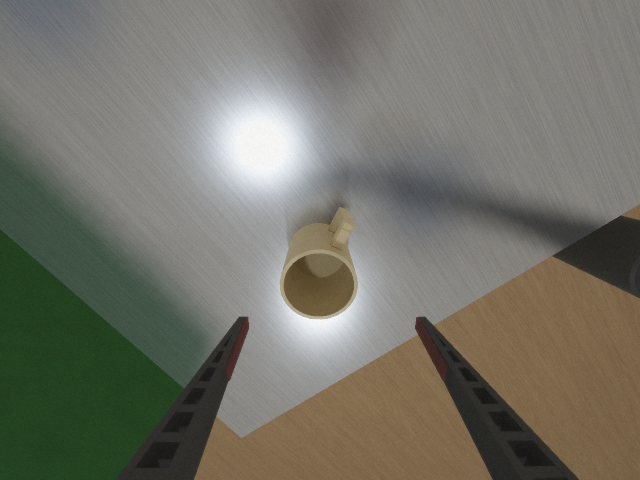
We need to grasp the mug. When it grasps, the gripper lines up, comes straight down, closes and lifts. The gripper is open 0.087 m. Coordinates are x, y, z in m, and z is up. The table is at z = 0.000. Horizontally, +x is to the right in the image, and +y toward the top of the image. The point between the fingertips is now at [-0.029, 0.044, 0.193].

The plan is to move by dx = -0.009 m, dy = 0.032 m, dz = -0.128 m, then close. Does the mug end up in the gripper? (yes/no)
no

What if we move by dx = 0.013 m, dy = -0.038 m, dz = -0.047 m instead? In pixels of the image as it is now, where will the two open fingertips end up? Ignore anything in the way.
[285, 328] and [406, 328]

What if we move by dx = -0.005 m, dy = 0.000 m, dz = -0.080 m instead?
[265, 262] and [376, 262]

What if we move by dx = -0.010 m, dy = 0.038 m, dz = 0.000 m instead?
[221, 253] and [402, 254]

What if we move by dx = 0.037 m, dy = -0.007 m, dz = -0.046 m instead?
[318, 291] and [446, 291]

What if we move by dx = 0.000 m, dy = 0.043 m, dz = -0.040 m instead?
[258, 222] and [401, 222]

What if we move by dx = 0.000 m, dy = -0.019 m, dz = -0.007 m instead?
[254, 343] and [408, 343]

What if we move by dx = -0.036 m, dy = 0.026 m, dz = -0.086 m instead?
[223, 228] and [336, 229]

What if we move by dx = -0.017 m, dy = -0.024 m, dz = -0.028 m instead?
[234, 327] and [370, 327]
